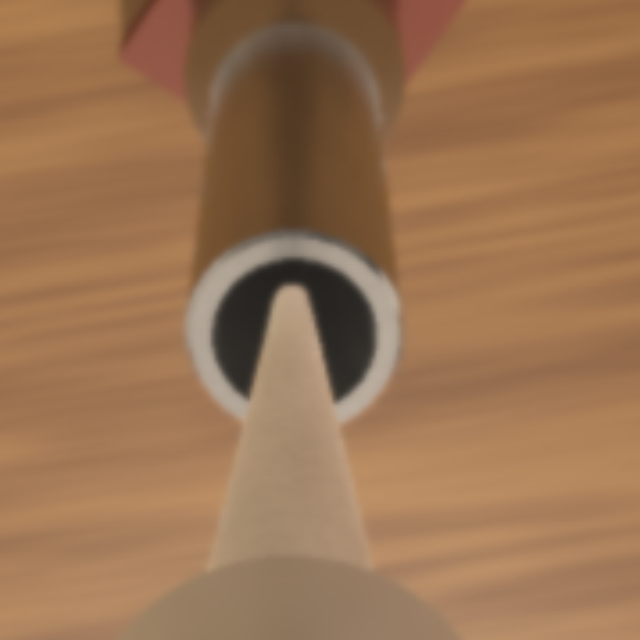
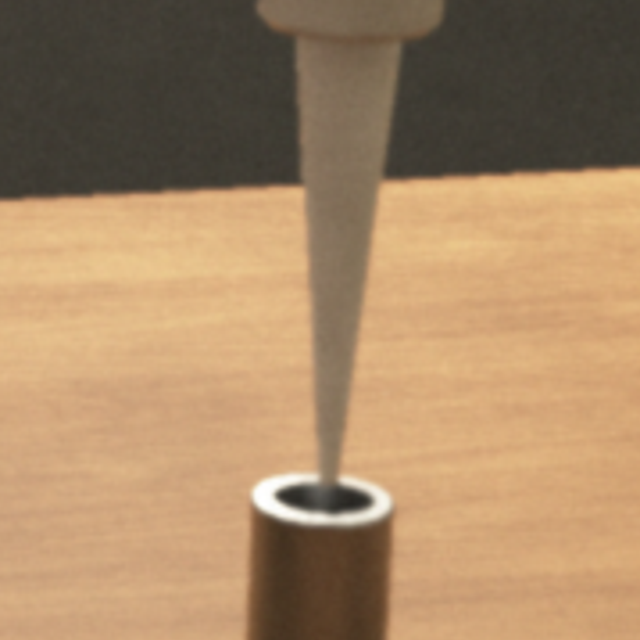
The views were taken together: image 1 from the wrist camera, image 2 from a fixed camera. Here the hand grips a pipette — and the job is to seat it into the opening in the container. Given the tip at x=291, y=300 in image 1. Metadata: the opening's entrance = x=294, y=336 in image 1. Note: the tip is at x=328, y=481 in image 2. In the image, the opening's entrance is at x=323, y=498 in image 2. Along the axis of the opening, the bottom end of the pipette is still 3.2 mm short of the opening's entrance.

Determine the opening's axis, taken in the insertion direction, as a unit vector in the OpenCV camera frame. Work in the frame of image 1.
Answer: [0.00, -0.19, 0.98]
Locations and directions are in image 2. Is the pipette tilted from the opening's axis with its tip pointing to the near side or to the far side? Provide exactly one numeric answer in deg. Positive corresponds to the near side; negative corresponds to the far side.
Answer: 0
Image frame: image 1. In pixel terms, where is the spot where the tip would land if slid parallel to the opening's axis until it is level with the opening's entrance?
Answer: x=291, y=281
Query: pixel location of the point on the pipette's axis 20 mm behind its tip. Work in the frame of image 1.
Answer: x=291, y=442
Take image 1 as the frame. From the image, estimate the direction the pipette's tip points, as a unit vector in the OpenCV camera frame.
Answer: [0.00, -0.19, 0.98]
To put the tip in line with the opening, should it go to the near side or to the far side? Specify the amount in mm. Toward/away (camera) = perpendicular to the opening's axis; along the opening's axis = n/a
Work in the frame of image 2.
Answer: 4 mm to the far side
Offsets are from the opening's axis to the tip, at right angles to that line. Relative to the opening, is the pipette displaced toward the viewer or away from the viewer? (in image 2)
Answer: Toward the viewer
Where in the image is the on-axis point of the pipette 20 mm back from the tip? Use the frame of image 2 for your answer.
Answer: x=336, y=293
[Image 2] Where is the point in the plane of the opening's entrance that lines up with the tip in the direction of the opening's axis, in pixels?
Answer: x=326, y=511
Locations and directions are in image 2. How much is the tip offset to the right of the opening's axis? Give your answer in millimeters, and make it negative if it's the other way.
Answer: 0
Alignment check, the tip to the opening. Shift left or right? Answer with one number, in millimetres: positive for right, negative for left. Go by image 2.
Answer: 0
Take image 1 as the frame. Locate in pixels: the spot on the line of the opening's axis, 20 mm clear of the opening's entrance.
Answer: x=294, y=479
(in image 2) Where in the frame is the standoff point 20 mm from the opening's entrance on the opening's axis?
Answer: x=331, y=312
